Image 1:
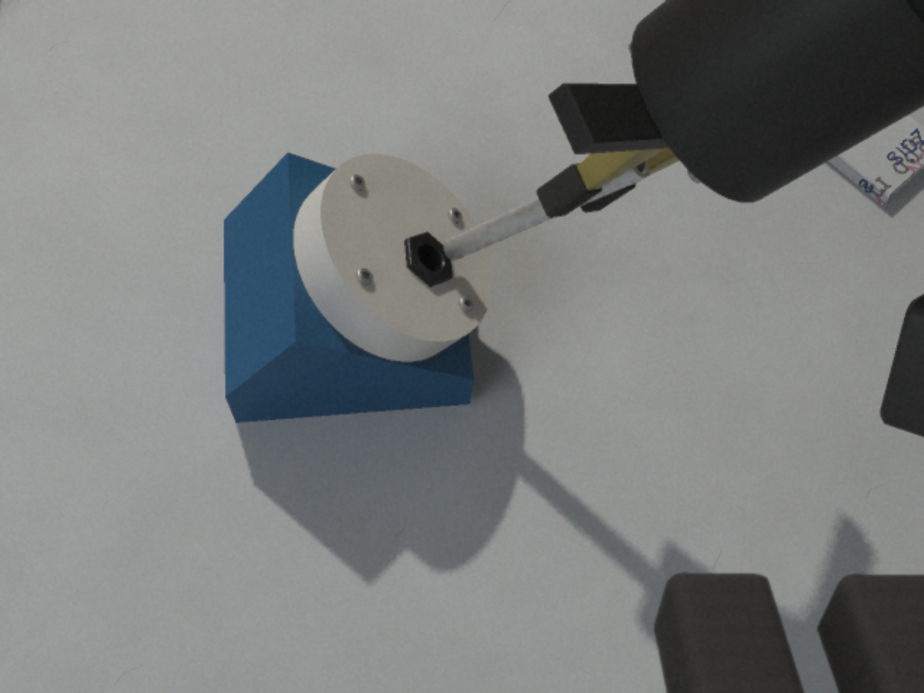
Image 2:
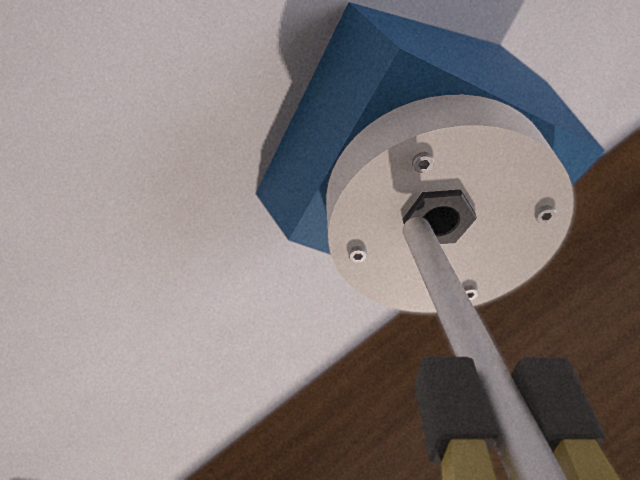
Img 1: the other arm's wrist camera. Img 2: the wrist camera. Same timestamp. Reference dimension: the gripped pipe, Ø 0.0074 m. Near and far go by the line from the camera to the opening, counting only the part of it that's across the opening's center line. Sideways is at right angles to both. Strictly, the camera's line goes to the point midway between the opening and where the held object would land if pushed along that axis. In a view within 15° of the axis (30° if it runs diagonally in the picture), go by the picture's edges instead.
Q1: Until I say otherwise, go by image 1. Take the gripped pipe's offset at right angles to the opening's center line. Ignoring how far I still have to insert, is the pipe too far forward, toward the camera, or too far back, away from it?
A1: It's too far back.
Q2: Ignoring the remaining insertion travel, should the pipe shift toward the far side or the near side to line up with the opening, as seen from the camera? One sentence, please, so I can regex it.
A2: It should shift toward the near side.
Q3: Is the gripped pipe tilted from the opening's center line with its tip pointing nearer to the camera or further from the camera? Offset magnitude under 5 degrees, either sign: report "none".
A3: Further
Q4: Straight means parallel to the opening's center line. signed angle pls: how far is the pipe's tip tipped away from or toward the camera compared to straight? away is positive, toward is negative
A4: +6°
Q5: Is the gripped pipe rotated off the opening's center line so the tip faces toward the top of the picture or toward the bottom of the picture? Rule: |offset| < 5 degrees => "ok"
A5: Up
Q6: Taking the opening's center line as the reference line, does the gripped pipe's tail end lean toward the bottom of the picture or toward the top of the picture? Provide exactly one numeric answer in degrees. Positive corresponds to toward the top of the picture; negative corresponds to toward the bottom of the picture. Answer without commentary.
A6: -9
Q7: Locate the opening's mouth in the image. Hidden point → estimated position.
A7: [431, 257]
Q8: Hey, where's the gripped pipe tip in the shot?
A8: [452, 249]
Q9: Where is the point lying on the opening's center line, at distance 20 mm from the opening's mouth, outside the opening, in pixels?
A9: [469, 228]
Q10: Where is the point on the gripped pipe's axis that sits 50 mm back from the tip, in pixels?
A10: [560, 201]
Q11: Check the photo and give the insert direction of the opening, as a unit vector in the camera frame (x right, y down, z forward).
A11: [-0.62, 0.39, 0.68]
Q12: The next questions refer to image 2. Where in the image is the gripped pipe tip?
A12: [416, 229]
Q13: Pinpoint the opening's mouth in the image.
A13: [440, 221]
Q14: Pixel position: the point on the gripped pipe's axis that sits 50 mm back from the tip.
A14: [481, 363]
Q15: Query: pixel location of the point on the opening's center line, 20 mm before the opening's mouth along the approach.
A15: [456, 273]
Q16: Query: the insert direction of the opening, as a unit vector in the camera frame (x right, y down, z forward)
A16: [-0.02, -0.66, 0.75]
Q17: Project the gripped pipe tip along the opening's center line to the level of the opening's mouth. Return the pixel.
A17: [414, 221]
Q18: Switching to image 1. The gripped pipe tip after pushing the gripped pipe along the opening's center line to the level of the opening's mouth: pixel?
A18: [446, 254]
